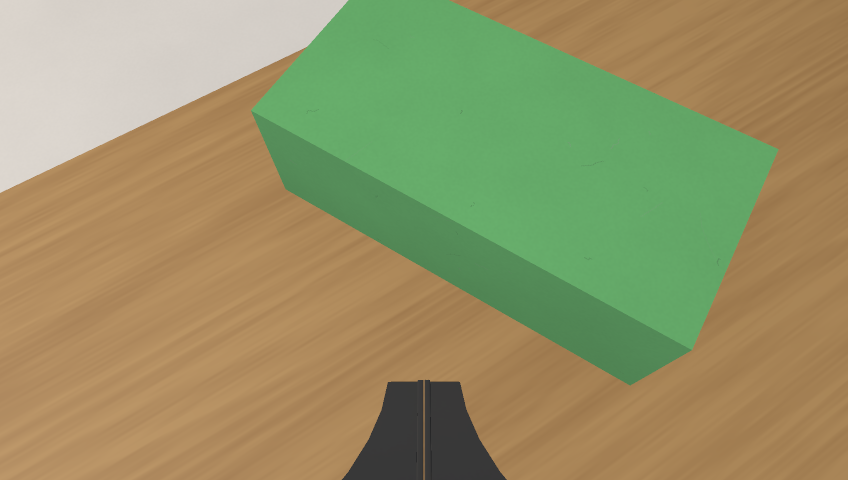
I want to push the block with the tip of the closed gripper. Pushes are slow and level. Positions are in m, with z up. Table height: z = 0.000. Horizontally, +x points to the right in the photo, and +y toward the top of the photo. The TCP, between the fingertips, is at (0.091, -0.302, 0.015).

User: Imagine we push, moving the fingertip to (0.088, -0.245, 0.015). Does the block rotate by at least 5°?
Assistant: Yes.
